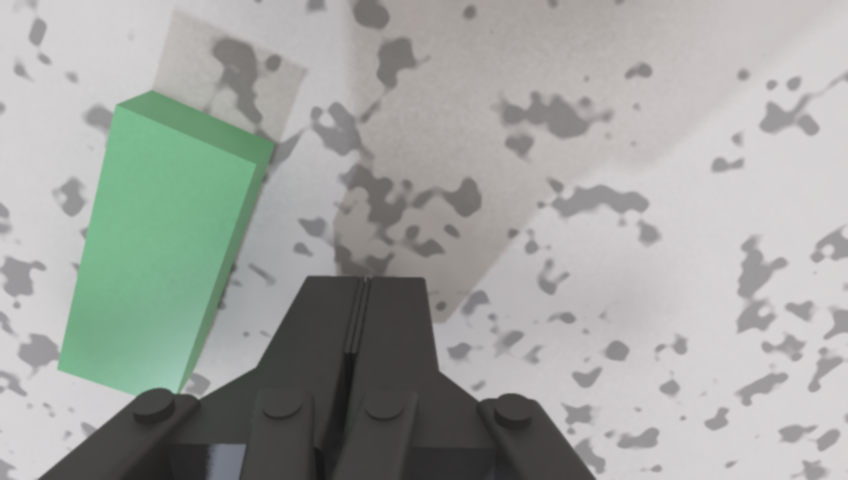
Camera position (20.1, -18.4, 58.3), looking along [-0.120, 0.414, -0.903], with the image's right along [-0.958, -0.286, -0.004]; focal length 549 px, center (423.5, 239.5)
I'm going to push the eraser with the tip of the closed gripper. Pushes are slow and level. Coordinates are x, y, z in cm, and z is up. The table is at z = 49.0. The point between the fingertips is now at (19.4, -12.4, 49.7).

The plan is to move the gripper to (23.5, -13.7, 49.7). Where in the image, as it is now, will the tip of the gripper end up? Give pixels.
(148, 212)

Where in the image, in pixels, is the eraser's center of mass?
(162, 260)

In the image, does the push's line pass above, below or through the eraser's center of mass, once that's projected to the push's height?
Above it

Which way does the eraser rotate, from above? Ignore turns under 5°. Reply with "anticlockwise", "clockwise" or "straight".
anticlockwise
